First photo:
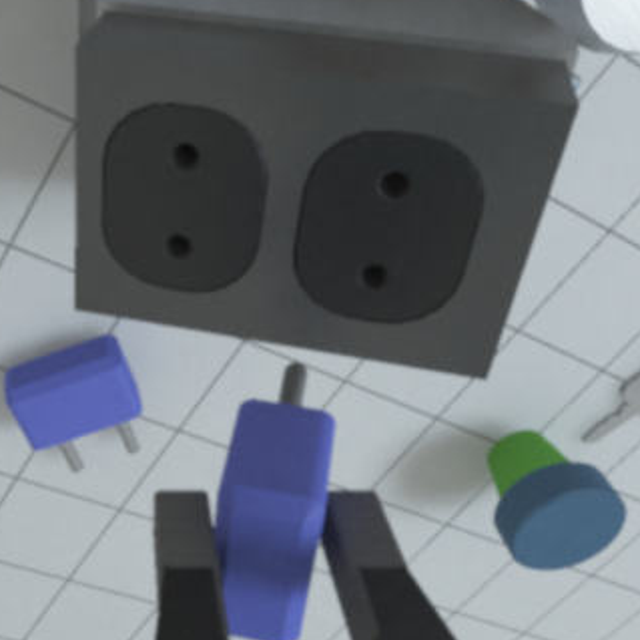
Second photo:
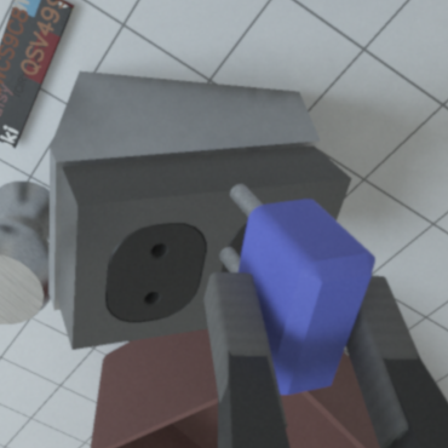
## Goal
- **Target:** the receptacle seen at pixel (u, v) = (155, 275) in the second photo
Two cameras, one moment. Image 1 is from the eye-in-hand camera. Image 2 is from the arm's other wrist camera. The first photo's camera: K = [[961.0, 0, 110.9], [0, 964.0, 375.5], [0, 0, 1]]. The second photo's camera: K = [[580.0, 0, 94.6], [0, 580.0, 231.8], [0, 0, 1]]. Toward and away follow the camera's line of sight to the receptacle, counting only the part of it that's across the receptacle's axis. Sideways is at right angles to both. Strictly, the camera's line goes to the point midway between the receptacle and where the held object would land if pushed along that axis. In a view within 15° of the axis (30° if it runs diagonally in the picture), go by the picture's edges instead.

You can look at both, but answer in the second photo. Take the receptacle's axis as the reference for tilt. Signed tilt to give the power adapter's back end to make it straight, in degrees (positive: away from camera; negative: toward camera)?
+2°
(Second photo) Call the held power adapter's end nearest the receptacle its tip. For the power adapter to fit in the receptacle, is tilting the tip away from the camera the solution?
No
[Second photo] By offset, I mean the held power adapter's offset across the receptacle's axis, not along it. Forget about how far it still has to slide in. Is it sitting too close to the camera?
Yes
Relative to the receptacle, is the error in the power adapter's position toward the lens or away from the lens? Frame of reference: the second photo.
Toward the lens
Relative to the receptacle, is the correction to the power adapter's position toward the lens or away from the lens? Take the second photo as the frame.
Away from the lens
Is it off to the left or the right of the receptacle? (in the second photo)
right
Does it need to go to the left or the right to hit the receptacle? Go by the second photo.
left
